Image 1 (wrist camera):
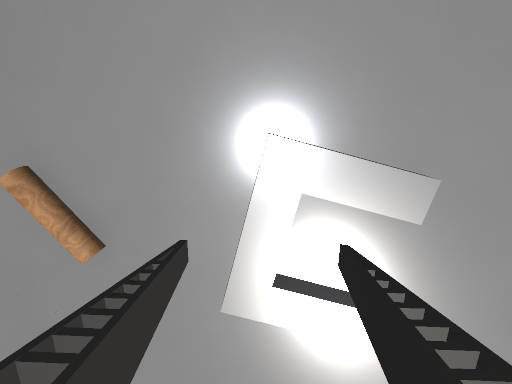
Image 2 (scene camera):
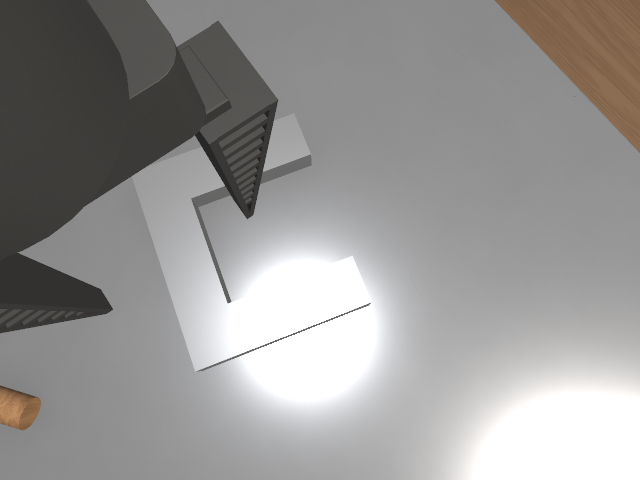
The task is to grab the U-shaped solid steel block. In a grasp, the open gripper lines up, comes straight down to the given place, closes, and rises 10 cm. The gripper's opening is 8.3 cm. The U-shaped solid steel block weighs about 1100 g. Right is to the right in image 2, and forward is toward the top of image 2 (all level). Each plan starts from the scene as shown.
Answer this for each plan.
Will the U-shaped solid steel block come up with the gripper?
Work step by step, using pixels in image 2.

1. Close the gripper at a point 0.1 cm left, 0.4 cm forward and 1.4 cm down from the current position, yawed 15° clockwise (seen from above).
Open fingertips: [108, 277] and [251, 226]
Their height above the table: 2.4 cm
Way in: clear.
Between the pads: nothing. They close 0.6 cm short of it.
Answer: No.

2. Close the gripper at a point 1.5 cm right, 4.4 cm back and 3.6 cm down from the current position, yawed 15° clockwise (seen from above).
Open fingertips: [144, 366] and [281, 314]
Their height above the table: 0.2 cm
Way in: a finger hits the U-shaped solid steel block at [289, 320].
Answer: No.
